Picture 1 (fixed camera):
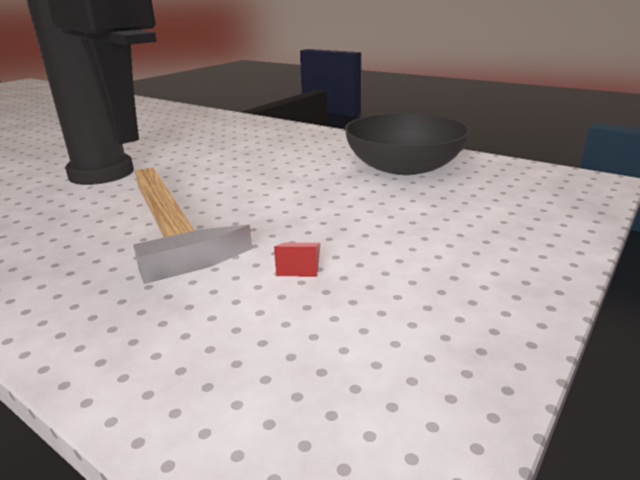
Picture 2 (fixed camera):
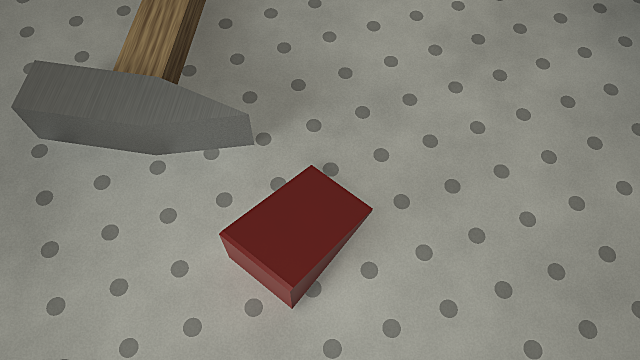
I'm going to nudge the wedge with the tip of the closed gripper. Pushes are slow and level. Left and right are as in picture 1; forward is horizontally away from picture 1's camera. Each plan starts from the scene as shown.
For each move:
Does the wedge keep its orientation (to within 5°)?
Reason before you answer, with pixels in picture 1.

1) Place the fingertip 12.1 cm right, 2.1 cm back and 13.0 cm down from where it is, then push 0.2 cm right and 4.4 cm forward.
Center of mass: [298, 254]
Path: [292, 295] to [297, 268]
The line of the push goes through the center of mass.
That leaves almost no lever to turn it.
Answer: Yes

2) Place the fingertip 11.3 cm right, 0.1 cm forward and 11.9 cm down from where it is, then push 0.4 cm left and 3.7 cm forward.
Center of mass: [298, 254]
Path: [284, 271] to [281, 251]
Looking along the push, its line passes 1.5 cm left of the center of mass.
Pushing on the left turns it clockwise.
Answer: No

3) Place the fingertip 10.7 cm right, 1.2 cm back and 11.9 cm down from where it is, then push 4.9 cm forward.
Center of mass: [298, 254]
Path: [276, 278] to [280, 251]
Looking along the push, its line passes 1.7 cm left of the center of mass.
Pushing on the left turns it clockwise.
Answer: No

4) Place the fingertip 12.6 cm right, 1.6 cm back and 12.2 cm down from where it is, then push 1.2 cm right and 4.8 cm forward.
Center of mass: [298, 254]
Path: [298, 284] to [314, 256]
Looking along the push, its line passes 1.6 cm right of the center of mass.
Pushing on the right turns it counterclockwise.
Answer: No

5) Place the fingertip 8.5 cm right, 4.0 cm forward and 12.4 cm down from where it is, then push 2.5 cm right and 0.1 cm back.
Center of mass: [298, 254]
Path: [258, 254] to [284, 254]
The line of the push goes through the center of mass.
That leaves almost no lever to turn it.
Answer: Yes

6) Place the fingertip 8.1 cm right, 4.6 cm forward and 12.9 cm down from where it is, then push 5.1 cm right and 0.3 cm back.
Center of mass: [298, 254]
Path: [254, 256] to [307, 256]
Looking along the push, its line passes 0.5 cm left of the center of mass.
Pushing on the left turns it clockwise.
Answer: No

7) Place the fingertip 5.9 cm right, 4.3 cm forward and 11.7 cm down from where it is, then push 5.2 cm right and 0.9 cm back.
Center of mass: [298, 254]
Path: [230, 247] to [284, 250]
Looking along the push, its line passes 0.6 cm right of the center of mass.
Pushing on the right turns it counterclockwise.
Answer: No

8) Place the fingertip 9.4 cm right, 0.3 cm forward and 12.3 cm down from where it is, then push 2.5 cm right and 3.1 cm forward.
Center of mass: [298, 254]
Path: [263, 274] to [293, 256]
The line of the push goes through the center of mass.
The fingertip meets that side 30° from head-on, so it slides along it, and the force ends up left of the center of mass.
That turns it clockwise.
Answer: No
